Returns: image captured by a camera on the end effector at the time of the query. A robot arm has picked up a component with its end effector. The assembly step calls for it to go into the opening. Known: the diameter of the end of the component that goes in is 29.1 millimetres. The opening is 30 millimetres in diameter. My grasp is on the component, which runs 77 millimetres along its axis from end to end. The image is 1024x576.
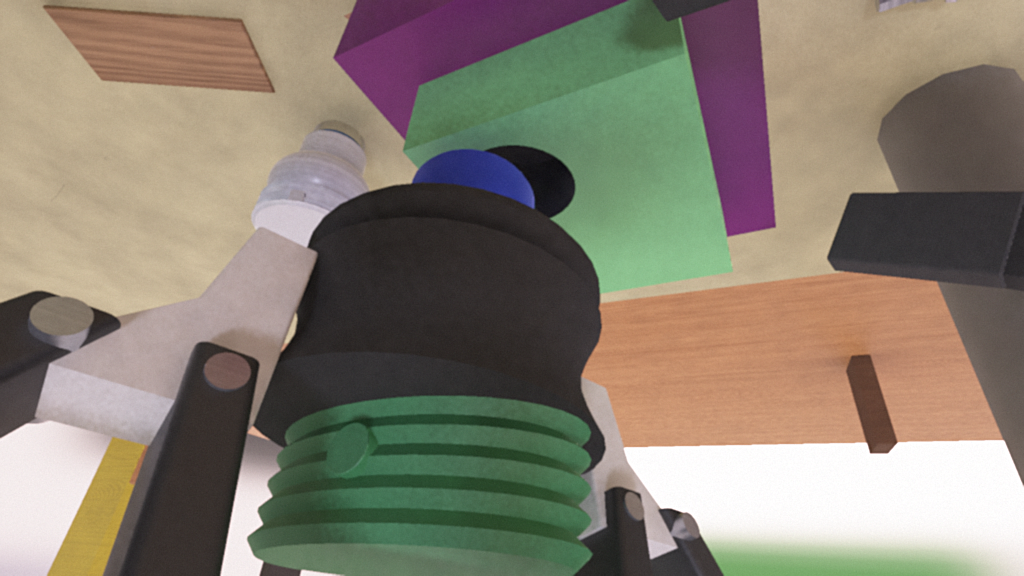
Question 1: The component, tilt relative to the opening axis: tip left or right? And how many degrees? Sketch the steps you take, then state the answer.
Tip at [473, 197]
50 mm back along its center line: [436, 392]
If it were straight, that would be at [442, 405]
The difference has a component of 6.4 px left
At about 5.59 px/mm, that's 6.4 / 5.59 = 1.1 mm
Its back end leans asin(1.1 / 50) = 1° that way, so its tip points right
Final answer: right, 1 degree
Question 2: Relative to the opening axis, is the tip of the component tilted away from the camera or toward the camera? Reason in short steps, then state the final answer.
If it were straight, the component would be seen about 51° from end-on
It's seen about 43° from end-on
Its back end leans 51 - 43 = 8° toward the camera, so its tip points away from the camera
Final answer: away
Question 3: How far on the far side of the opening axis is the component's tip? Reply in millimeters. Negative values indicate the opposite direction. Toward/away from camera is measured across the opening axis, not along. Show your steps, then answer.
Tip at [473, 197], opening at [517, 188]
Gap along the axis ≈ 9.6 mm
Pushed straight in, it lands at [478, 166]
Its miss has a component of 16.0 px toward the camera
Scale that way ≈ 2.7 px/mm
Offset = 16.0 / 2.7 = 5.9 mm
Final answer: -5.9
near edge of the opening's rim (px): [524, 145]
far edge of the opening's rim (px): [511, 222]
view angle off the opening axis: 49 degrees
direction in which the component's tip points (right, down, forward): [0.08, -0.78, 0.62]
